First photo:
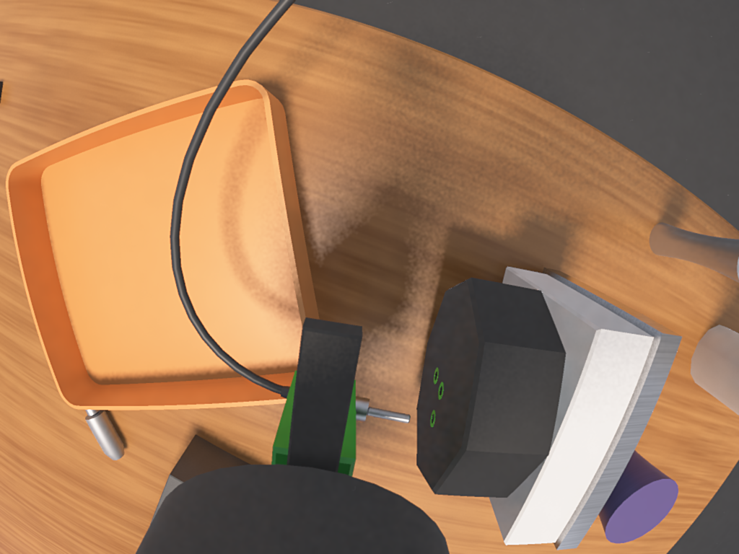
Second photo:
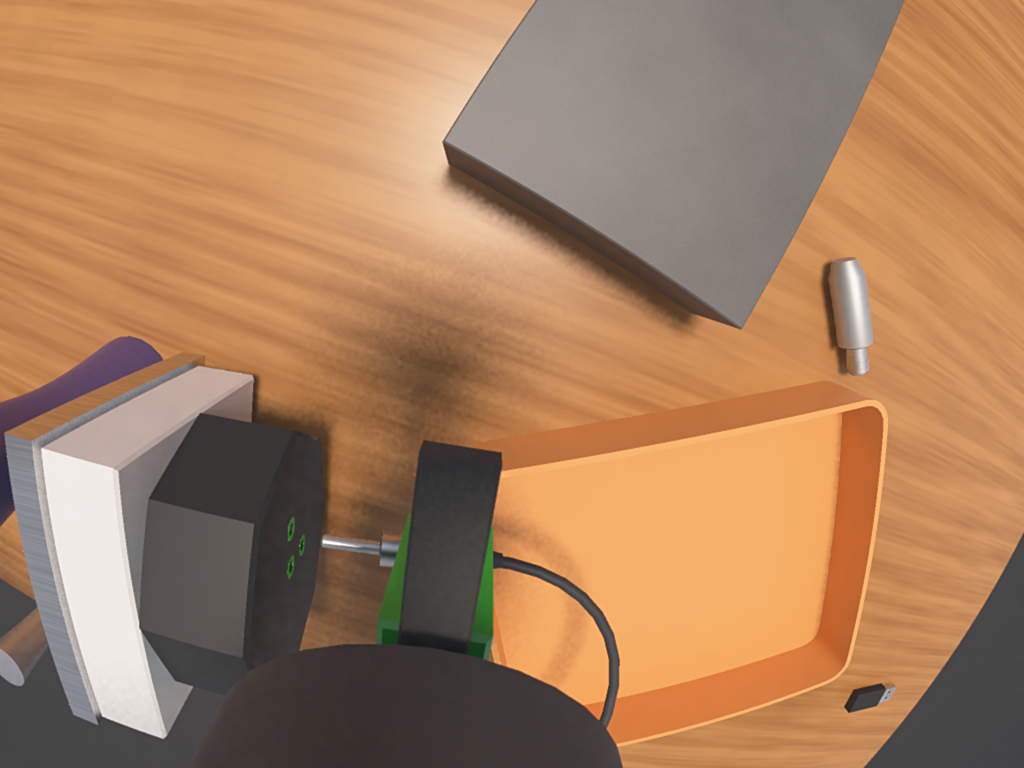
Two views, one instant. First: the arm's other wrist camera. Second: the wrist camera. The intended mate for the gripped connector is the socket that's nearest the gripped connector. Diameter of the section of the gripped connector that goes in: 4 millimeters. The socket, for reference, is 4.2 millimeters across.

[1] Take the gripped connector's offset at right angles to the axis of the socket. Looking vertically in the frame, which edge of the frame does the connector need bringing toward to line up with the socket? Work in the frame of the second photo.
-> The top edge
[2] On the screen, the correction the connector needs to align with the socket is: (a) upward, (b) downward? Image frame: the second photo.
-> (a) upward
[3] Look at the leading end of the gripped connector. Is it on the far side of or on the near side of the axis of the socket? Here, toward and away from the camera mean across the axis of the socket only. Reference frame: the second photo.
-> near side
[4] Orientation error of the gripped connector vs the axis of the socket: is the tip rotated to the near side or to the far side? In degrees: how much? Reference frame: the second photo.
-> near side, 5°
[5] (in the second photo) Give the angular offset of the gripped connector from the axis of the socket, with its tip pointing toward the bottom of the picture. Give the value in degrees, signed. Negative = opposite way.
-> 2
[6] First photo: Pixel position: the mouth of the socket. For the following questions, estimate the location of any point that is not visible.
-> (432, 418)
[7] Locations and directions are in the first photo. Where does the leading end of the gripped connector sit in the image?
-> (409, 419)
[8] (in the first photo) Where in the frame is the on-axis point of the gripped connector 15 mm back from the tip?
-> (374, 412)
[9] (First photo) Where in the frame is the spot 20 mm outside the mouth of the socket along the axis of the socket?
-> (386, 412)
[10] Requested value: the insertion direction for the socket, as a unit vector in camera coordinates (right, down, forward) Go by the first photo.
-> [0.98, 0.17, 0.03]
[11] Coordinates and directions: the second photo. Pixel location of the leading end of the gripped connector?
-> (321, 540)
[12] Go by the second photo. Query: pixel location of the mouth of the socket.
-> (291, 529)
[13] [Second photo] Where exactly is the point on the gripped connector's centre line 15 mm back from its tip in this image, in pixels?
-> (371, 547)
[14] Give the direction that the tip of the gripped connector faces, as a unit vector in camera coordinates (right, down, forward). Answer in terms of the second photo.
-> [-0.97, -0.14, -0.20]
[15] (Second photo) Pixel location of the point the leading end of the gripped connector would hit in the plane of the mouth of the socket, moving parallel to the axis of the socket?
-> (288, 534)
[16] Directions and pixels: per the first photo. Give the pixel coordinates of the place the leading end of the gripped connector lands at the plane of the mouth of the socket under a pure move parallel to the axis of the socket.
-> (433, 422)
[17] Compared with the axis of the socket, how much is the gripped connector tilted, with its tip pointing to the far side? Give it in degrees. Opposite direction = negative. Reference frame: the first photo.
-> -4
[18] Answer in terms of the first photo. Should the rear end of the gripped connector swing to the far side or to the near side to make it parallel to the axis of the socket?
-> near side
